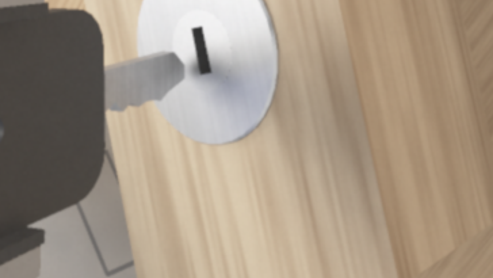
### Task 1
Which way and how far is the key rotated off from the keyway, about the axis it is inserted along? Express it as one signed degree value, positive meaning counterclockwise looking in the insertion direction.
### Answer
-14°

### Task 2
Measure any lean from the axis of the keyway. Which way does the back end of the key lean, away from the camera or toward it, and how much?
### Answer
Toward the camera, 12 degrees.

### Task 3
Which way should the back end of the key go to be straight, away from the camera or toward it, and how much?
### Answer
Away from the camera, 12 degrees.

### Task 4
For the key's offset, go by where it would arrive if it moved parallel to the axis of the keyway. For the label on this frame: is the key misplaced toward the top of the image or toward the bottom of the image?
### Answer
Bottom

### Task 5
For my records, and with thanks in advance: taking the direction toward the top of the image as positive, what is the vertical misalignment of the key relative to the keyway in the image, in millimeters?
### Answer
-3 mm

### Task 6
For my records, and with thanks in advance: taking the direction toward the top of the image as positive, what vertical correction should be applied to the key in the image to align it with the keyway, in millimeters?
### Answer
+3 mm

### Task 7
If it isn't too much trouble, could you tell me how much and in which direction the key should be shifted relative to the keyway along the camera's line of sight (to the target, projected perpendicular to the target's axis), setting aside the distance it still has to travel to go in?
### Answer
4 mm toward the camera

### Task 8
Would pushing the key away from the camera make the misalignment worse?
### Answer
Yes

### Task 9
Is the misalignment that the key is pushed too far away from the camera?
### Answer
Yes
